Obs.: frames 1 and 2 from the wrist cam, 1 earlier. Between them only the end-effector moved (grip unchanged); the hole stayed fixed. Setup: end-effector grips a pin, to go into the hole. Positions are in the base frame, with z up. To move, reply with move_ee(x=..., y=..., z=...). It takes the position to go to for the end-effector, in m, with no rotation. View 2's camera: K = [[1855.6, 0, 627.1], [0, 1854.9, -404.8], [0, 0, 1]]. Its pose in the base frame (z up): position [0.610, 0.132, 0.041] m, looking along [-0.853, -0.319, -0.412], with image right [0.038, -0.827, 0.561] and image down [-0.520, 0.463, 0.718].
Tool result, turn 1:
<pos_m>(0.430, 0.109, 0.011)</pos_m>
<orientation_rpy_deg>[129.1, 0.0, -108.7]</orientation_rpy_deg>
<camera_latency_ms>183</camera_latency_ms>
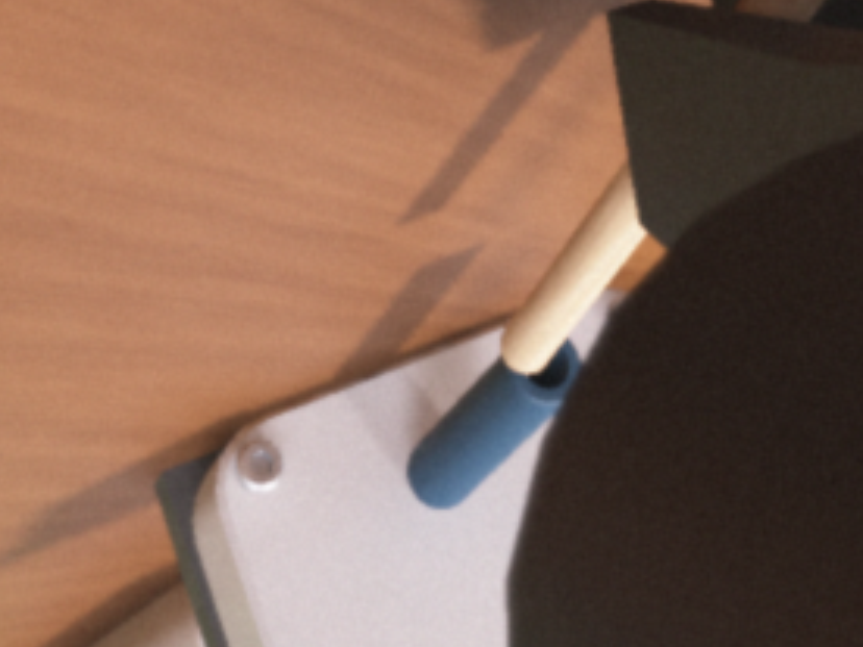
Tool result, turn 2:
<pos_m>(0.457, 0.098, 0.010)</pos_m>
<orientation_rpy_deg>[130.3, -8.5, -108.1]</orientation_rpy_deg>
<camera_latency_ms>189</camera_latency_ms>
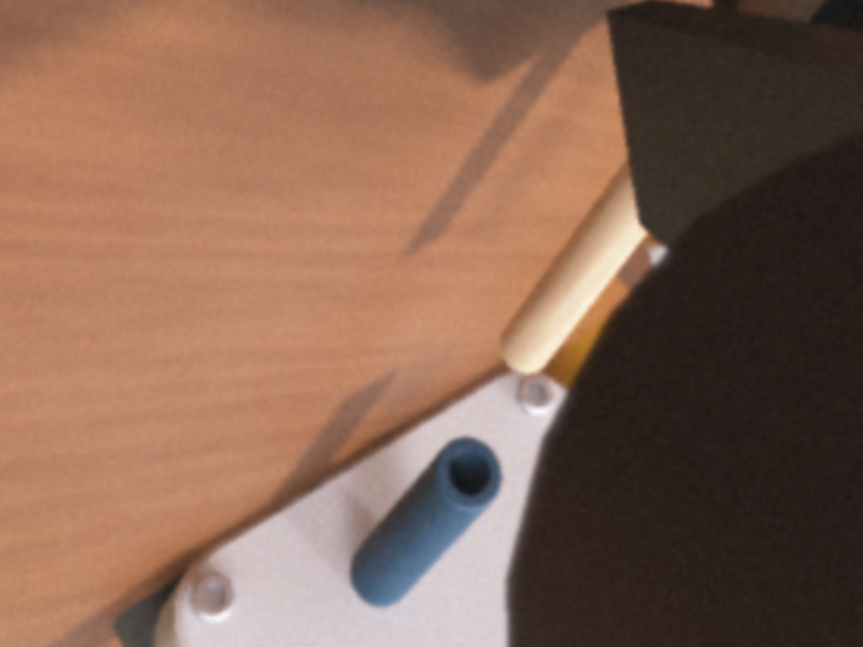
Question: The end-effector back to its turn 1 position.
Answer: move_ee(x=0.430, y=0.109, z=0.011)
